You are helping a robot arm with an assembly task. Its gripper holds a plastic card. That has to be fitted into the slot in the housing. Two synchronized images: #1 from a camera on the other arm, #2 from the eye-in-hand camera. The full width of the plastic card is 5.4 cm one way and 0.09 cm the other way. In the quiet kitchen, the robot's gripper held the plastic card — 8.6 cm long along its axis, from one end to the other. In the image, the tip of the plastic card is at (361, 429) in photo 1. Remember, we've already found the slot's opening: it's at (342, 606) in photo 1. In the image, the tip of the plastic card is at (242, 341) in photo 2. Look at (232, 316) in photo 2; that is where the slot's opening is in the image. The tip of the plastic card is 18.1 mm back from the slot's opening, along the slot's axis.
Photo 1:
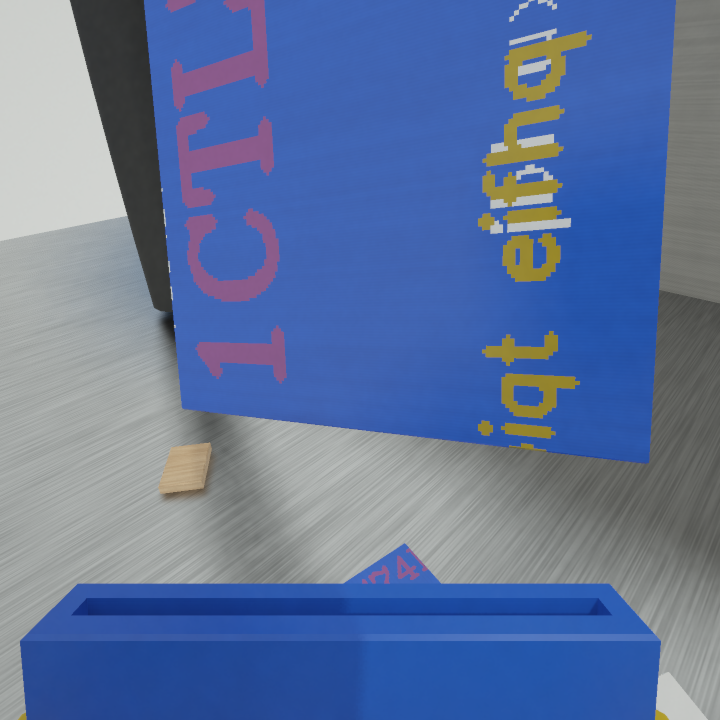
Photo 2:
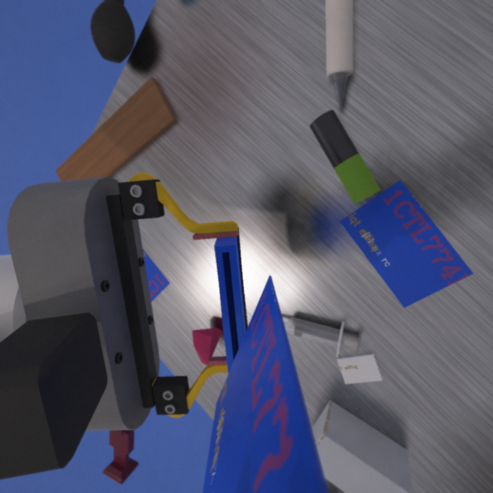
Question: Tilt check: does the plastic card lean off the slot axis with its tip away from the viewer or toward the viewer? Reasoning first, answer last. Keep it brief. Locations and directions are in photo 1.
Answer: Tip at (361, 429)
30 mm back along its center line: (350, 144)
If it were straight, that would be at (361, 147)
The difference has a component of 3.5 px toward the viewer
At about 3.42 px/mm, that's 3.5 / 3.42 = 1.0 mm
Its tail end leans asin(1.0 / 30) = 2° that way, so its tip points away from the viewer
Final answer: Away

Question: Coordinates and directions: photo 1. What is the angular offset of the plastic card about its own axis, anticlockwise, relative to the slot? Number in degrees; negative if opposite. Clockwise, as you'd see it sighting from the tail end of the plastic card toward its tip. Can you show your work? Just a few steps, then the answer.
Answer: Across its tip, its midline runs from (192, 409) to (629, 460)
Matched to the slot, that would run from (131, 437) to (592, 421)
So it's rolled about 26° clockwise
Final answer: -26

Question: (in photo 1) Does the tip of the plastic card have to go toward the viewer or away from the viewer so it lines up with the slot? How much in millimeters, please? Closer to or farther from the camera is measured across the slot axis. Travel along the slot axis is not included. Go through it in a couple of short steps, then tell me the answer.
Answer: Photo 1: tip at (361, 429), slot at (342, 606)
Photo 2: tip at (242, 341), slot at (232, 316)
Let g be the gap along the axis, d the offset away from photo 1's camera, and s the offset to the right in photo 1
s ≈ 2.1 mm
In photo 1 it looks 17.1 mm out along the axis: 0.81 g + 0.58 d - 0.01 s = 17.1
In photo 2 it looks 4.3 mm across the axis (right is positive): 0.99 d + 0.15 s = 4.3
Solving: g = 18.3 mm, d = 4.0 mm
Final answer: 4.0 mm toward

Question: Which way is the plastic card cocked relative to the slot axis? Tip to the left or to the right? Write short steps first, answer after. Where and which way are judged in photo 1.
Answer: Tip at (361, 429)
30 mm back along its center line: (350, 144)
If it were straight, that would be at (361, 147)
The difference has a component of 10.5 px to the left
At about 9.73 px/mm, that's 10.5 / 9.73 = 1.1 mm
Its tail end leans asin(1.1 / 30) = 2° that way, so its tip points to the right
Final answer: Right
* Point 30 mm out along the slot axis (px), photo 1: (340, 323)
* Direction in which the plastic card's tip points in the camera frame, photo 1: [0.04, 0.99, 0.14]
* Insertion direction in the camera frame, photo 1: [0.00, 0.99, 0.11]
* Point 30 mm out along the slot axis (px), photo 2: (230, 355)
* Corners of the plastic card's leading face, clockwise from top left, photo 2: (267, 278), (270, 279), (219, 400), (217, 399)
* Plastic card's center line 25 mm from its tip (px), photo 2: (241, 383)
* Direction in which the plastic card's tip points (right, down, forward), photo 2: [0.01, -0.16, 0.99]
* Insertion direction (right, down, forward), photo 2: [-0.03, -0.20, 0.98]
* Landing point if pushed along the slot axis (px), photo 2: (242, 319)
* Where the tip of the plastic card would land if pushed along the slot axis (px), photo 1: (361, 582)
